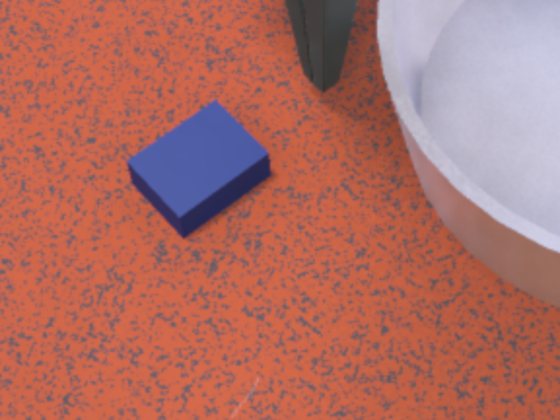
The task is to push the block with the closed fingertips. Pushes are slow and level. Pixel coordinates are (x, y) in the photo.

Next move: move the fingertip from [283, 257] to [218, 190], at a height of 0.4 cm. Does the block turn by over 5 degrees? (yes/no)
no
